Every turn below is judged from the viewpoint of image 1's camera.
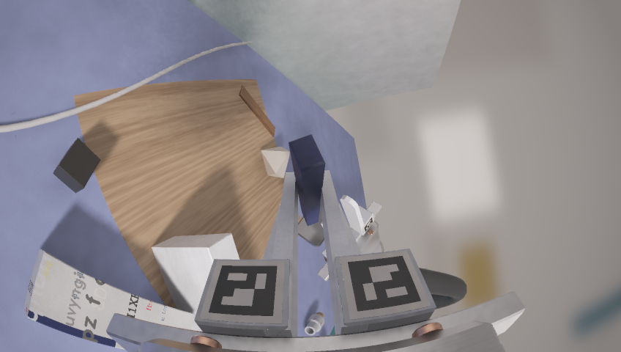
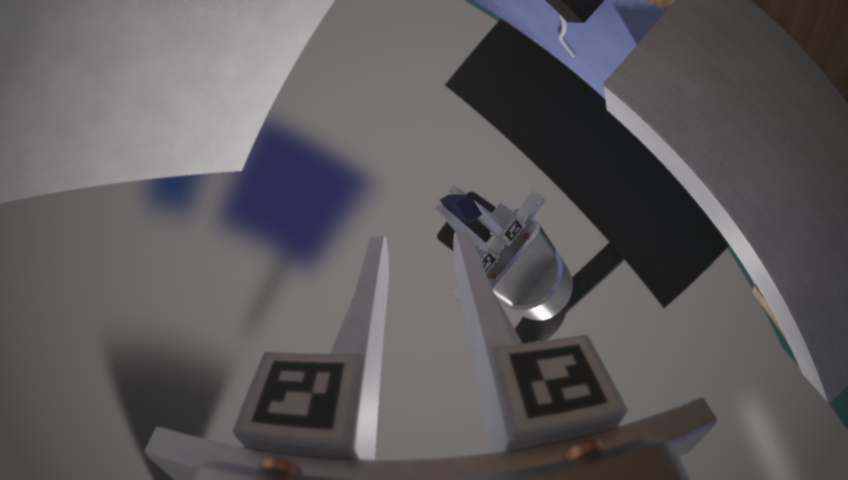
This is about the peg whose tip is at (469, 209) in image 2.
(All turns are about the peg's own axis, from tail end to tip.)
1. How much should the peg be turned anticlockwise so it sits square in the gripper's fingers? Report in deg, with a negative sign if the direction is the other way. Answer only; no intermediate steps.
-19
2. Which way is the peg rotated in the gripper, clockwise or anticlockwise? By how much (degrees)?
19° anticlockwise
